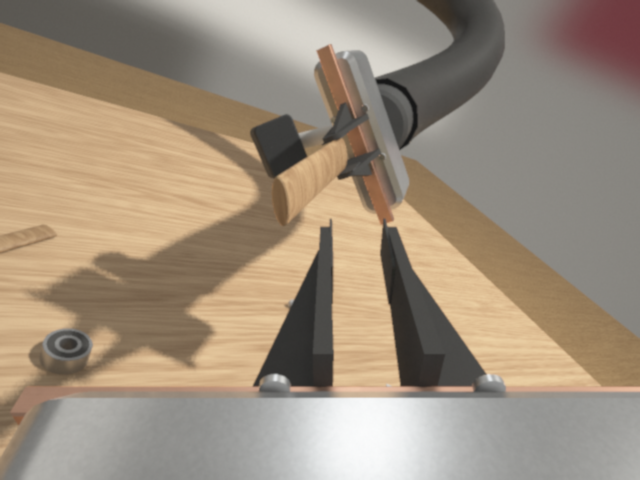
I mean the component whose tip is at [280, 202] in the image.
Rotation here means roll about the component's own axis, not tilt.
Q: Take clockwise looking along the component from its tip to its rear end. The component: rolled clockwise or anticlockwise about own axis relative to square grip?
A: clockwise
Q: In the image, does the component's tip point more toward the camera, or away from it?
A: toward
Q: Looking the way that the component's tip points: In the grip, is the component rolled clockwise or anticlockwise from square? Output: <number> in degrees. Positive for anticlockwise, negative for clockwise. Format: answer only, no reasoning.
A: 16.5
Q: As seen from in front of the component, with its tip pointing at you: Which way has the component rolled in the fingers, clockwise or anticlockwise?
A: clockwise
